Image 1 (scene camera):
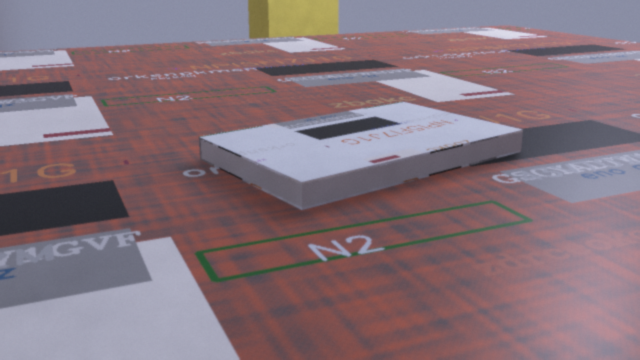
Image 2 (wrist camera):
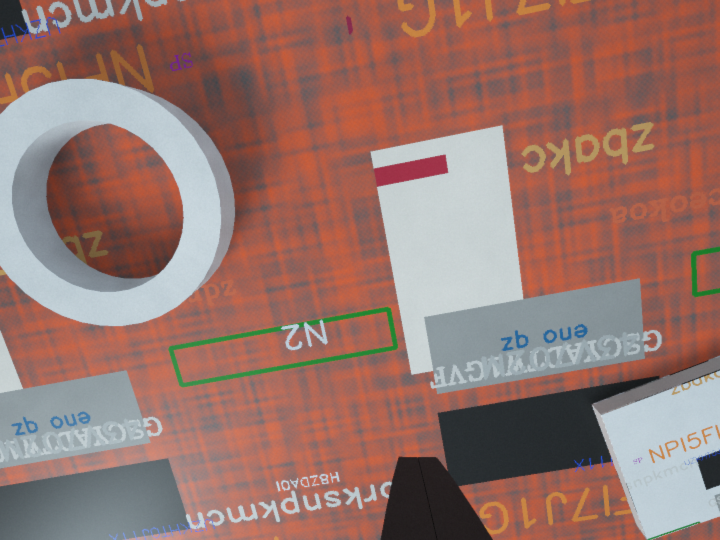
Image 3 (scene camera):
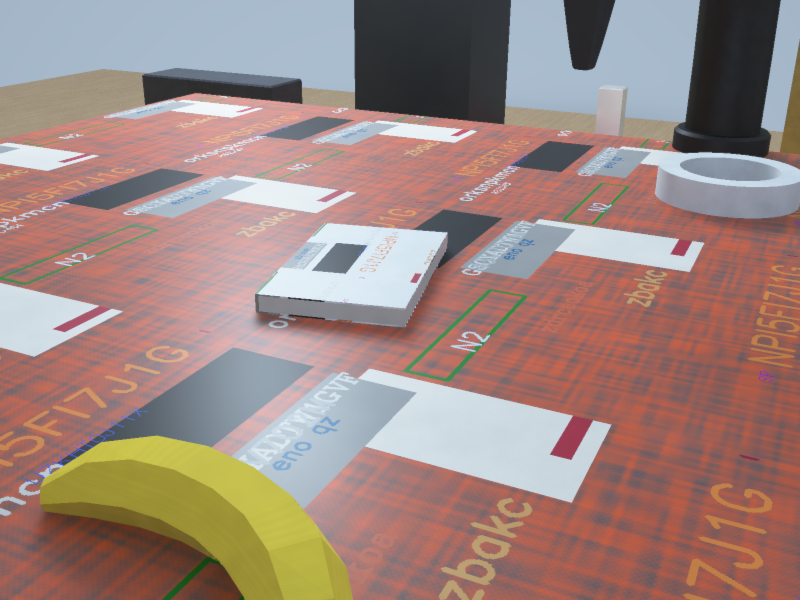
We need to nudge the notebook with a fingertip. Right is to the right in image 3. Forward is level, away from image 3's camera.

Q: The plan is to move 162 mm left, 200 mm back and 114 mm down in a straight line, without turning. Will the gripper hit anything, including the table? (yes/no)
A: yes
